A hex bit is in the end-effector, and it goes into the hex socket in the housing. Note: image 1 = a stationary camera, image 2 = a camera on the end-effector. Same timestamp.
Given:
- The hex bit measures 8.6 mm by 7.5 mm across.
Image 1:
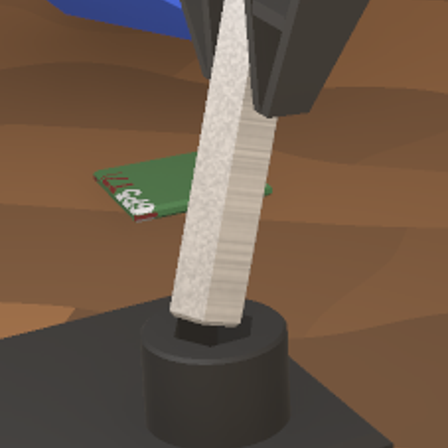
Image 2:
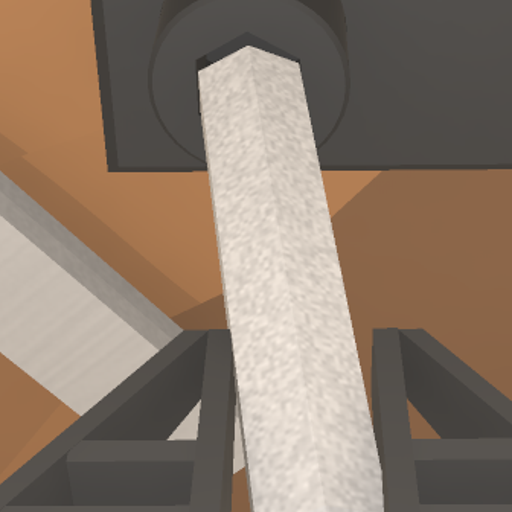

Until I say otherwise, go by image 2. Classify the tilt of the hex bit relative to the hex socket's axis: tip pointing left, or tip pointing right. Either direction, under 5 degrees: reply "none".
left
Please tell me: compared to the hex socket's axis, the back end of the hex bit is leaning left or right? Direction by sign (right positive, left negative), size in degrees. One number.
9
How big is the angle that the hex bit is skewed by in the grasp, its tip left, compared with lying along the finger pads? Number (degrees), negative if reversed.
8
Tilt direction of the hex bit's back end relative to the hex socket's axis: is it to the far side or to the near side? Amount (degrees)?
far side, 17 degrees
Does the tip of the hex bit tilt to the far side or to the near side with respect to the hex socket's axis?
near side
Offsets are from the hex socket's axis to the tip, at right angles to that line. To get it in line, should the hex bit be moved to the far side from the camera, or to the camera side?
To the far side from the camera, 0.9 mm.
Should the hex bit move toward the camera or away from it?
away
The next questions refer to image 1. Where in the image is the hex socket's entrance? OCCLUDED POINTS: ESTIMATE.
(213, 327)
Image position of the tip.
(205, 318)
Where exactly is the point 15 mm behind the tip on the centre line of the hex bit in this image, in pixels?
(230, 178)
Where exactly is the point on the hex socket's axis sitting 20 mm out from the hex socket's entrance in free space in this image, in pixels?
(204, 151)
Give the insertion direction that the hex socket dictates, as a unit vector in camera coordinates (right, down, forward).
[0.03, 0.94, 0.34]
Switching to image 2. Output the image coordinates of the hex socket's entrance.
(248, 87)
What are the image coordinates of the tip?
(248, 84)
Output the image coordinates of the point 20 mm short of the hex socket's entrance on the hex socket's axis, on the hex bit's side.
(238, 224)
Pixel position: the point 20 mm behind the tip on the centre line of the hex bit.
(282, 294)
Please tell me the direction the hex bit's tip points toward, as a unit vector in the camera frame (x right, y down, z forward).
[-0.13, -0.76, 0.63]
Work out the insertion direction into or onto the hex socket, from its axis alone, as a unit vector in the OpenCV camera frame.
[0.01, -0.54, 0.84]
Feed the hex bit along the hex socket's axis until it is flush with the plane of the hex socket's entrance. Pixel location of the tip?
(248, 76)
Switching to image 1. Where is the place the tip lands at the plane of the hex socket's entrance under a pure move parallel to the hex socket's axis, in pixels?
(205, 329)
